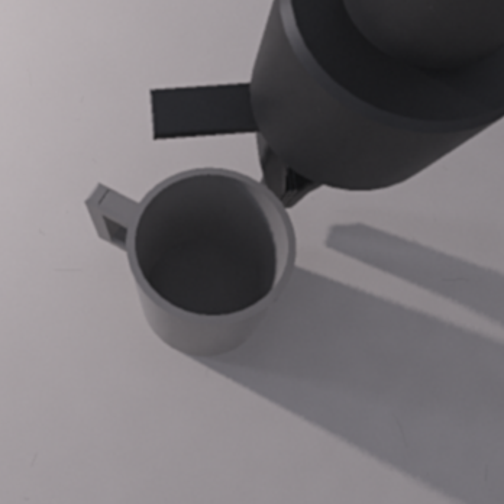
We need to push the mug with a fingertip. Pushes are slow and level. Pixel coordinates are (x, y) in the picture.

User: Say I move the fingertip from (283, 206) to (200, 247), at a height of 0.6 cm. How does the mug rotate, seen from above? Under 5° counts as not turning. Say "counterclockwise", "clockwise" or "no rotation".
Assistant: counterclockwise

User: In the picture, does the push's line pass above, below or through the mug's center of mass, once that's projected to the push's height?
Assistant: Above it

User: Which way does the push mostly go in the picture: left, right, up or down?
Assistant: left
